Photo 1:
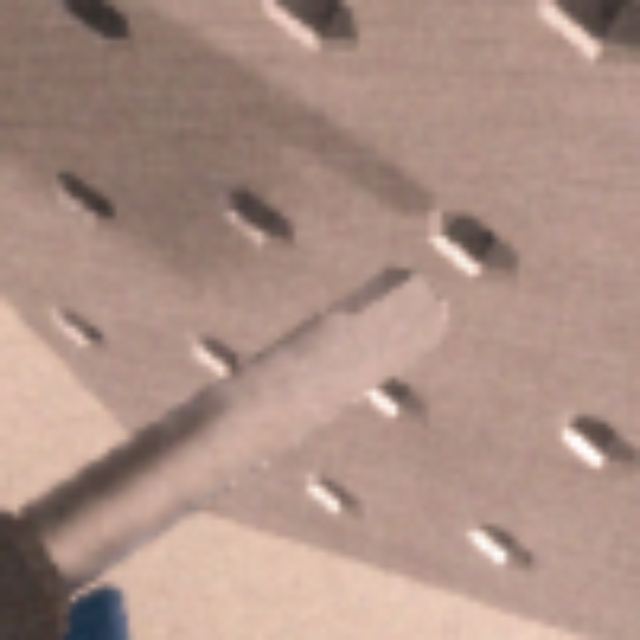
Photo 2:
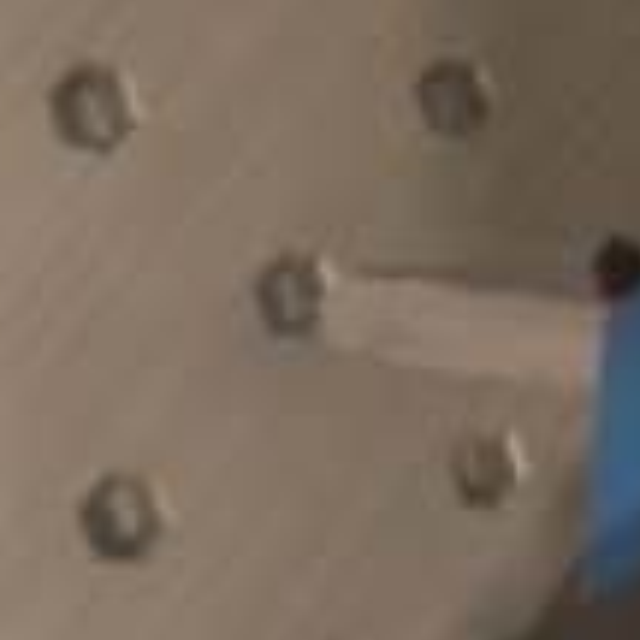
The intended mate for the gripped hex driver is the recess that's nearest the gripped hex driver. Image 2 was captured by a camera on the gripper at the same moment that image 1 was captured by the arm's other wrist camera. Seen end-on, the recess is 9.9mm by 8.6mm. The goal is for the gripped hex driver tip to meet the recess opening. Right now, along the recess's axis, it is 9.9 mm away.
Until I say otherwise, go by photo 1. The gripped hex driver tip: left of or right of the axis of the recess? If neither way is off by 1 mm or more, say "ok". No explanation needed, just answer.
left

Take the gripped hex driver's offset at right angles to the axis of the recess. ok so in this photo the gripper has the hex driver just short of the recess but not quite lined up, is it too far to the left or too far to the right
too far to the left

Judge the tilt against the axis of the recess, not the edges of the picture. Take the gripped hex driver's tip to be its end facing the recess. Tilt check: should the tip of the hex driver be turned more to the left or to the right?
left

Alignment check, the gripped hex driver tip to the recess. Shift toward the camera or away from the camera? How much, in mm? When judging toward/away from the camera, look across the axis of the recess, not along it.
away, 3 mm

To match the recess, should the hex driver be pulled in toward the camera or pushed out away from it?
Pushed out

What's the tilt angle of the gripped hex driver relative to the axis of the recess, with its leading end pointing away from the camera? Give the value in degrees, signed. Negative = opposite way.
10.6

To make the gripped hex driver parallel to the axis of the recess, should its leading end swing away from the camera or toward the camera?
toward
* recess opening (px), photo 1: (473, 247)
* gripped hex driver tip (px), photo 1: (419, 302)
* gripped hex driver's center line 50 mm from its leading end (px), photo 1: (19, 568)
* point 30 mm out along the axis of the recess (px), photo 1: (321, 478)
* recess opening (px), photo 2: (297, 295)
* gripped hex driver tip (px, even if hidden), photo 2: (344, 312)
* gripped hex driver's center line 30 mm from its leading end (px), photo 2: (545, 339)
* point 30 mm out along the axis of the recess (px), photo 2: (409, 268)
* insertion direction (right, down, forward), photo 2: [-0.54, 0.02, 0.84]
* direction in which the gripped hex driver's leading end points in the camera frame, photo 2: [-0.78, -0.14, 0.61]
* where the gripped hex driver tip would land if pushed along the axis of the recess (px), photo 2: (310, 319)
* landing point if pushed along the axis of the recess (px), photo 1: (468, 228)

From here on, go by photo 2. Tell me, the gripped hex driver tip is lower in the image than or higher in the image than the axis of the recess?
lower

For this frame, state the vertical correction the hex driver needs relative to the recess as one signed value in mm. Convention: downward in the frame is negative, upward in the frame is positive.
+3 mm

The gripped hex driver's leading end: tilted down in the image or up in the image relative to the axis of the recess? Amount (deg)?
up, 13.3 degrees
